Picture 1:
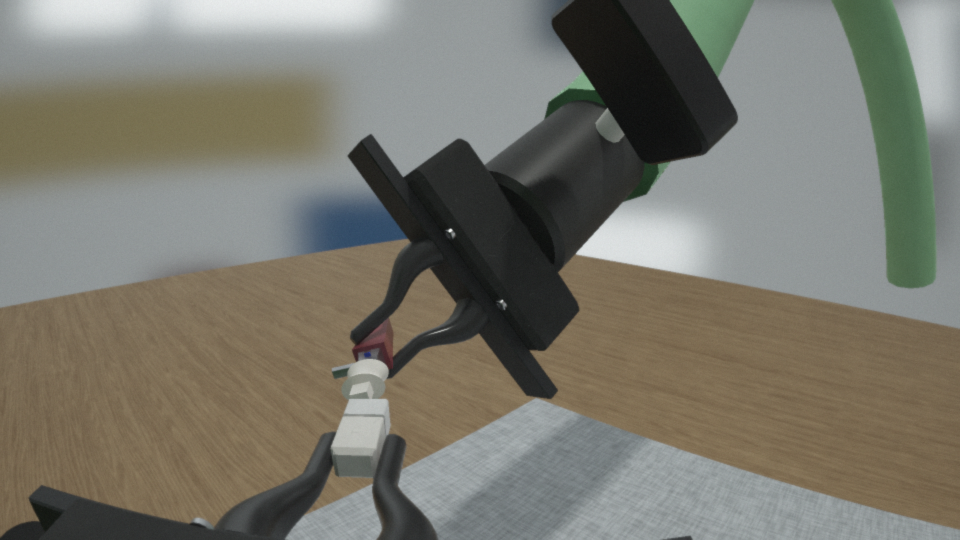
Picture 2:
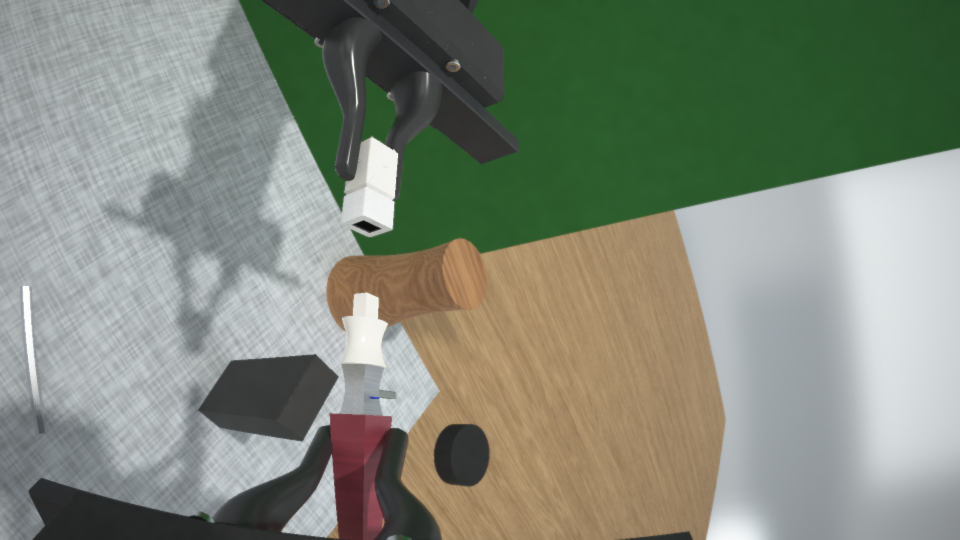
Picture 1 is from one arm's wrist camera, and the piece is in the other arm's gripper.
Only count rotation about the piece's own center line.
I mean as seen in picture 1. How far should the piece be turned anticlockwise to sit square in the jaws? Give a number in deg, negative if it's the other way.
+21.0
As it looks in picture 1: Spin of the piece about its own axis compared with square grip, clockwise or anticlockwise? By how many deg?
clockwise, 21.0 degrees
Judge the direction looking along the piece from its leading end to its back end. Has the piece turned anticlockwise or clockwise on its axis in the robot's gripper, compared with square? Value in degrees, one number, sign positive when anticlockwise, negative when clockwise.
-21.0
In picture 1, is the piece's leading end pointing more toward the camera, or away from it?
toward
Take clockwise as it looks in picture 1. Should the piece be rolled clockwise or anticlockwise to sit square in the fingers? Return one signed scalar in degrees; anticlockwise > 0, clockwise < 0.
+21.0
